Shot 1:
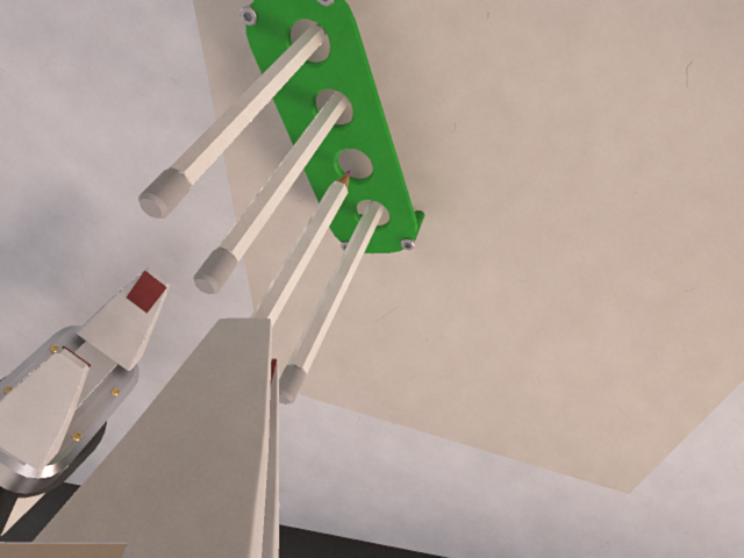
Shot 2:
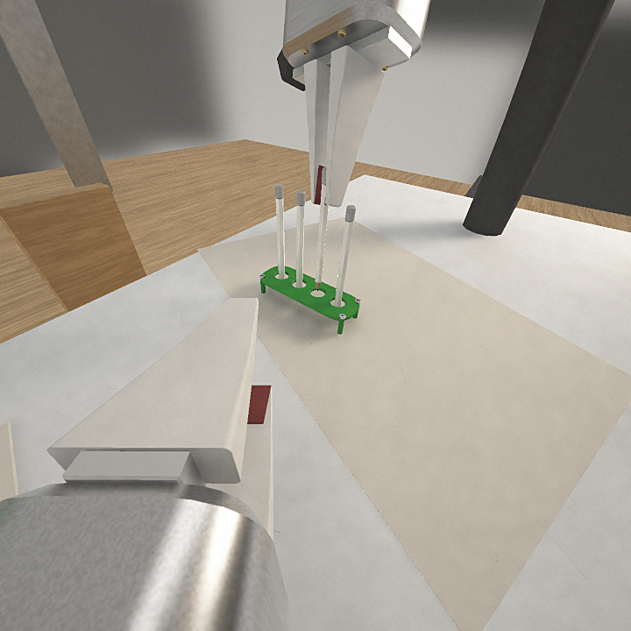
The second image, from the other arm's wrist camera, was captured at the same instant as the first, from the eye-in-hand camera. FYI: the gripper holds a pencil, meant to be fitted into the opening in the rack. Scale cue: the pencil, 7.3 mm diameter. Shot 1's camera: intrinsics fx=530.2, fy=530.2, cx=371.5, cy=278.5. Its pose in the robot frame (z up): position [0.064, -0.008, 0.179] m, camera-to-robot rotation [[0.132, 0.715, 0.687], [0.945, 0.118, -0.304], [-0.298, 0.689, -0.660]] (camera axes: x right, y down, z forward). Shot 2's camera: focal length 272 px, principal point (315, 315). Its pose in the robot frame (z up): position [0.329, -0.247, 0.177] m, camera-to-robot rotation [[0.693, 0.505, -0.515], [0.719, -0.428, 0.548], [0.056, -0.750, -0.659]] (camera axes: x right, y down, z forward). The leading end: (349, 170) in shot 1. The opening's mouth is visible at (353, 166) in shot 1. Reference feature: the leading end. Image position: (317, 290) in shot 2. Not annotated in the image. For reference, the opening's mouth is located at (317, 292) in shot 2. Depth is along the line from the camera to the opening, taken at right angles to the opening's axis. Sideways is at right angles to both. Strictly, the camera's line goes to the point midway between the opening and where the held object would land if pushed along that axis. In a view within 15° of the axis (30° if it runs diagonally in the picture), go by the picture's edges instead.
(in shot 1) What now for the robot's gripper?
It's lined up and straight, so slide it straight in.
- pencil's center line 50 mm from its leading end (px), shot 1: (300, 255)
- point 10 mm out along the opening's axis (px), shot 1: (345, 181)
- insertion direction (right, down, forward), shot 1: [0.30, -0.69, 0.66]
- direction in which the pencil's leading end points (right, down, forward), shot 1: [0.30, -0.69, 0.66]
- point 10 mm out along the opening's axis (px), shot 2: (318, 284)
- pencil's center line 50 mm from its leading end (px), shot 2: (321, 245)
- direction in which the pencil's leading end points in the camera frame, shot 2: [-0.06, 0.75, 0.66]
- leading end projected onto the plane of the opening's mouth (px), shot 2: (317, 292)
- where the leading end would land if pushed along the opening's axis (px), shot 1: (351, 167)
